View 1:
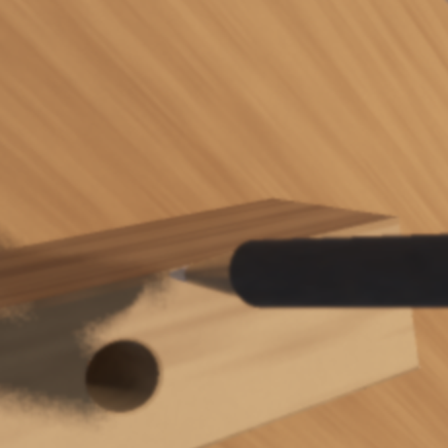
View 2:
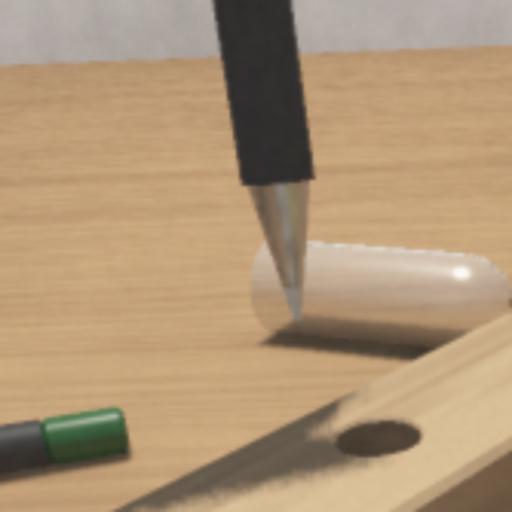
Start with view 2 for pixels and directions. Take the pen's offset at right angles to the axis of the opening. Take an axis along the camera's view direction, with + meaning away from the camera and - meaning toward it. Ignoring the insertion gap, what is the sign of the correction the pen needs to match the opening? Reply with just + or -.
-

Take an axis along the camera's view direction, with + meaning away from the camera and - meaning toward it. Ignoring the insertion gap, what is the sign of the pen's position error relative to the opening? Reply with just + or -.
+

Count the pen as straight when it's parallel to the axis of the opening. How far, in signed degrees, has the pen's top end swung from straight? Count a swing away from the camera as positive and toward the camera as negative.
+9°

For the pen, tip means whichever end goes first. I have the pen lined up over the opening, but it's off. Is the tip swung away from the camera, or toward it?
Toward the camera.

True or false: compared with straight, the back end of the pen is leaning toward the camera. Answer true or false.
false

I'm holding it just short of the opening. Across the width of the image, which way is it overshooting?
To the left.

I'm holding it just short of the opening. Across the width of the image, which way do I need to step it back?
To the right.
